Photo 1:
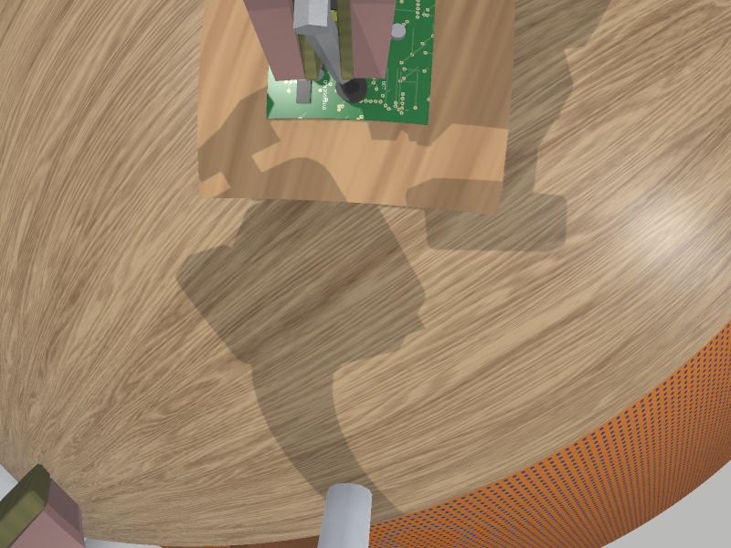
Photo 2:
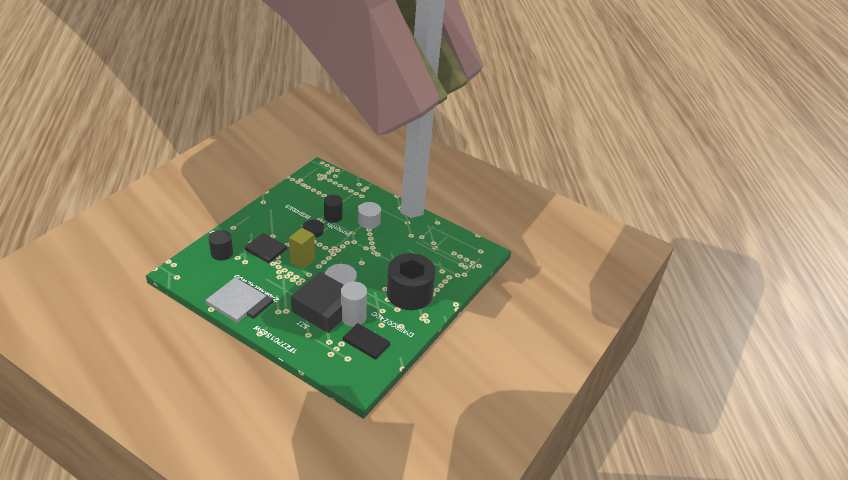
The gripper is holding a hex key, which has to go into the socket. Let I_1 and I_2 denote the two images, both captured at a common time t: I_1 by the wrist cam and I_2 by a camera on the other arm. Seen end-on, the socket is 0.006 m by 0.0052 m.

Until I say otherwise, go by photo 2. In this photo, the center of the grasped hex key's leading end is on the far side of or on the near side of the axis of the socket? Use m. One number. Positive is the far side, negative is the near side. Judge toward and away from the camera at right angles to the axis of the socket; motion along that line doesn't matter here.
-0.0005

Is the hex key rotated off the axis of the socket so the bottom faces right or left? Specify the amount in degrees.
0°
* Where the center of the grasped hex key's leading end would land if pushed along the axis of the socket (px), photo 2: (407, 270)

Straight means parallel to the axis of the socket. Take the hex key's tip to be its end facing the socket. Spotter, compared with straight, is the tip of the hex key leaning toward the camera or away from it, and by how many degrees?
Toward the camera, 2°

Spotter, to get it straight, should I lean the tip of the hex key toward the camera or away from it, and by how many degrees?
Away from the camera, 2°
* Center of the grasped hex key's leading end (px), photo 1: (342, 75)

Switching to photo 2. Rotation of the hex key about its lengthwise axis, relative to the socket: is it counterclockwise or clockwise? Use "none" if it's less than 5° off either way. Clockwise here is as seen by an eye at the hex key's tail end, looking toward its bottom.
none
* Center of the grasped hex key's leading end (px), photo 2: (412, 211)
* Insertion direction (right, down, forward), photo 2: [-0.08, 0.74, 0.67]
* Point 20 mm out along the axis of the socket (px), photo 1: (344, 75)
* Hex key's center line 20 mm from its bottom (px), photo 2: (419, 124)
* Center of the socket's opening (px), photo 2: (411, 269)
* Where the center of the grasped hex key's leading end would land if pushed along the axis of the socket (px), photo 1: (348, 84)
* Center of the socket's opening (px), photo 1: (351, 86)
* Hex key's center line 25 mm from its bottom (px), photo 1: (332, 54)
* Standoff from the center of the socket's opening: 0.0164 m
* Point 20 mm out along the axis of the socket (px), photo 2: (418, 195)
